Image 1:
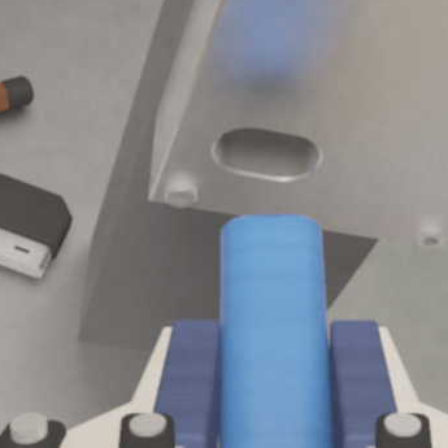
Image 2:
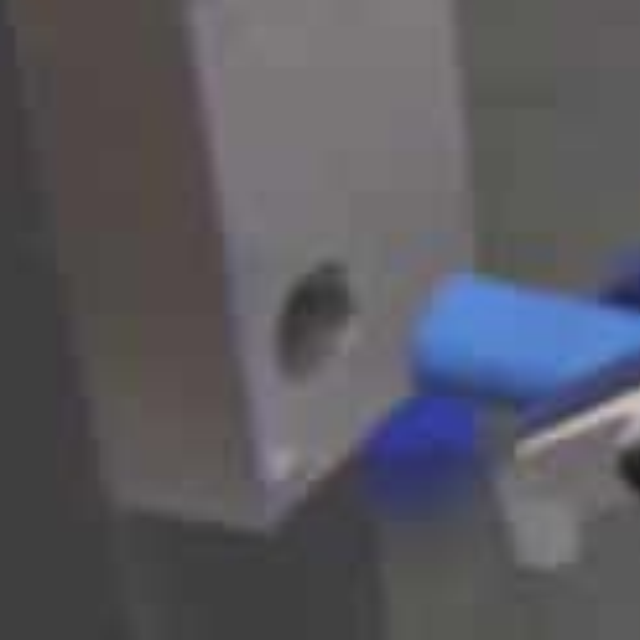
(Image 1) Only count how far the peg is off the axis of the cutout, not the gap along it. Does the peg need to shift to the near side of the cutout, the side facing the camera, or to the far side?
far
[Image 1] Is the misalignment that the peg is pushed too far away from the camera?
No
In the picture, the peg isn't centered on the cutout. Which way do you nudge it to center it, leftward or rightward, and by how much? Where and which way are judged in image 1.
Leftward, 1 mm
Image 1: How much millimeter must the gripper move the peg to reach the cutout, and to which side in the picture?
1 mm to the left
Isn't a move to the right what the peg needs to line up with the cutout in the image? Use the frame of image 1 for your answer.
No
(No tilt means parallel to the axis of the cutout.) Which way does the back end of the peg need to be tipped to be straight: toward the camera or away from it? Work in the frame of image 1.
The back end needs to be tipped toward the camera.
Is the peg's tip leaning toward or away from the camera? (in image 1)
It's leaning toward the camera.
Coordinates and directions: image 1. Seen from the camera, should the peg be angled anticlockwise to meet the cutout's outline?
No
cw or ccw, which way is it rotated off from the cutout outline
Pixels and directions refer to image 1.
ccw
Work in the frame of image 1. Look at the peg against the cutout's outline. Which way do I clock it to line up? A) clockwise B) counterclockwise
A
